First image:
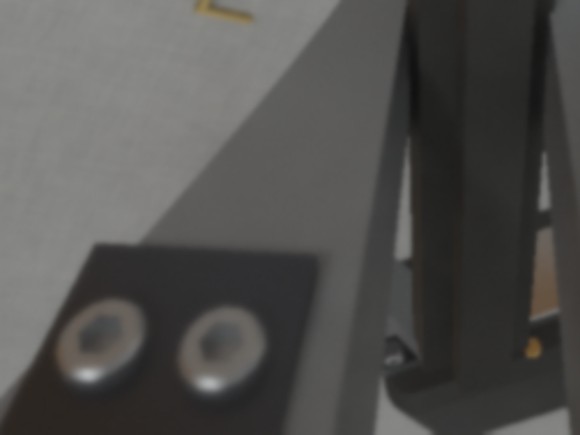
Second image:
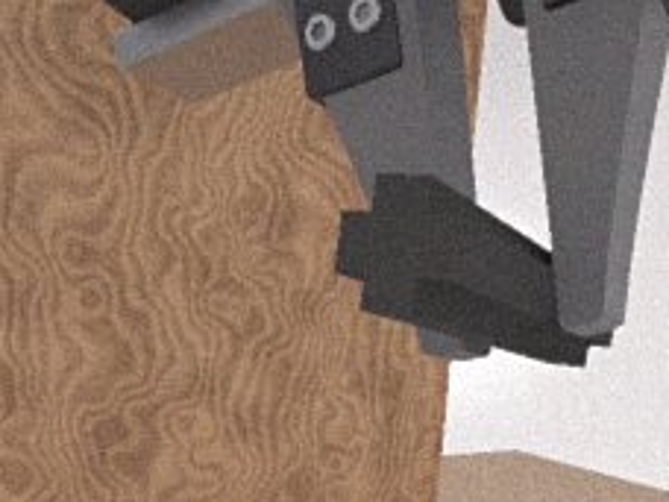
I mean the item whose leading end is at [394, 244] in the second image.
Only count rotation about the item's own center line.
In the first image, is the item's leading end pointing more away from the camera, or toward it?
Away
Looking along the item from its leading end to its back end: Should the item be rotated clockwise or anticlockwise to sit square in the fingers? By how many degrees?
17 degrees anticlockwise
